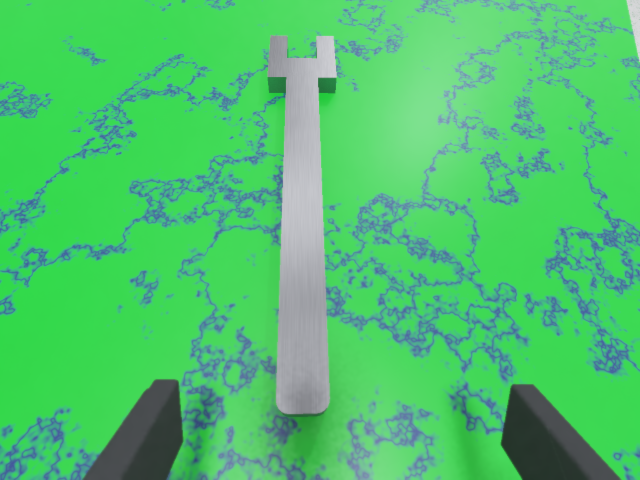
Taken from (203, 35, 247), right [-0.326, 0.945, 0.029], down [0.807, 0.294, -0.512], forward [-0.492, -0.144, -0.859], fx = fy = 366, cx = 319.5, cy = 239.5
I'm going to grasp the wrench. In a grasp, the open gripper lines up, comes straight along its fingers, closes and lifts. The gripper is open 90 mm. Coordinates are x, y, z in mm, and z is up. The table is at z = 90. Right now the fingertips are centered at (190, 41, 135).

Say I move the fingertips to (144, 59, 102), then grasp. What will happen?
A finger hits the wrench on the way in.
